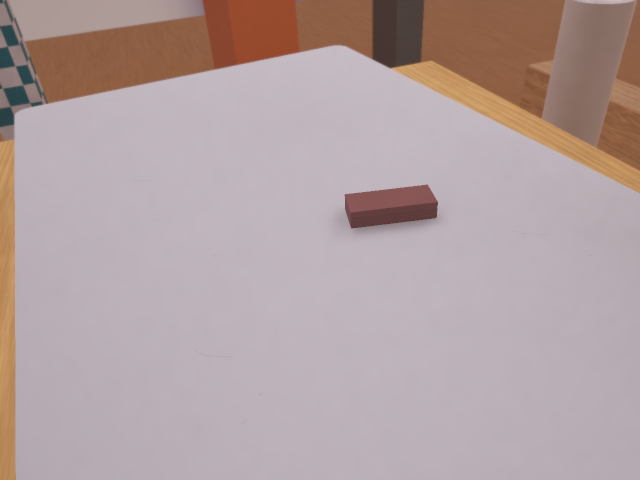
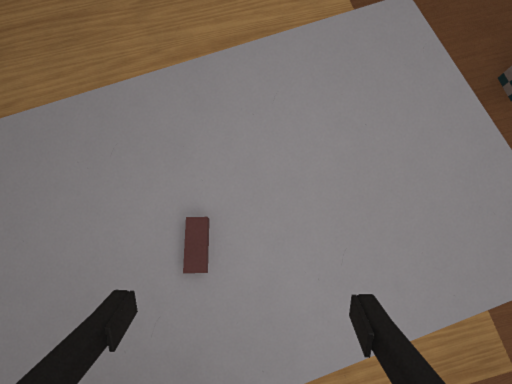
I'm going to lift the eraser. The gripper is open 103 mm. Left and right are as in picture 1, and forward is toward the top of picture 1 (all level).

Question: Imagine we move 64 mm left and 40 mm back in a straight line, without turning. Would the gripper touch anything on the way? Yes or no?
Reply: No
